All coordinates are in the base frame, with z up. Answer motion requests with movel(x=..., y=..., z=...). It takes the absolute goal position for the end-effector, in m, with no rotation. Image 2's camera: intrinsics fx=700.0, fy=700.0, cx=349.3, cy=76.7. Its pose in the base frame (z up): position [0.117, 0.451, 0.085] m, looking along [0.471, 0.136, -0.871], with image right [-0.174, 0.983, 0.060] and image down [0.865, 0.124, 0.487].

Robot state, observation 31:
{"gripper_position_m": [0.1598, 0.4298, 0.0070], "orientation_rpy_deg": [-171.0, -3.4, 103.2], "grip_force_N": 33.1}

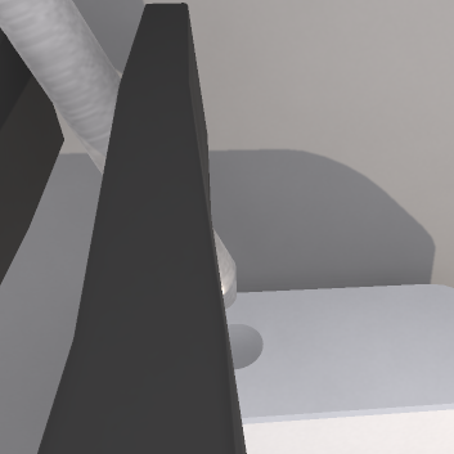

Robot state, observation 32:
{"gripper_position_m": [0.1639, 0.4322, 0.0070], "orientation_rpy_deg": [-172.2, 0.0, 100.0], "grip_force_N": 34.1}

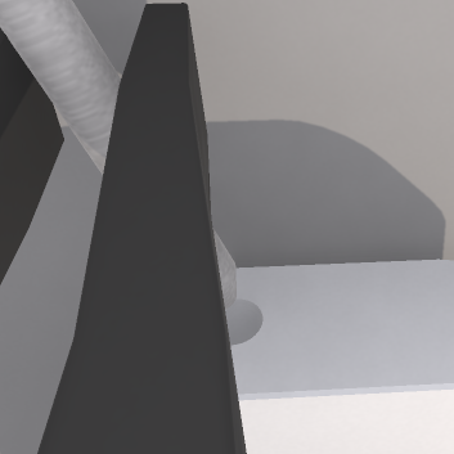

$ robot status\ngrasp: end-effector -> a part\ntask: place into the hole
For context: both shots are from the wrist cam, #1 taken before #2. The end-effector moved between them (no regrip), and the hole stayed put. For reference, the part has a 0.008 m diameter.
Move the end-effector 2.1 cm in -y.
movel(x=0.1639, y=0.4112, z=0.0070)
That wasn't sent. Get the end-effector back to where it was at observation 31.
movel(x=0.1598, y=0.4298, z=0.0070)
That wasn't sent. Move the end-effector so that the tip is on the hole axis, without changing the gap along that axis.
movel(x=0.1637, y=0.4335, z=0.0093)
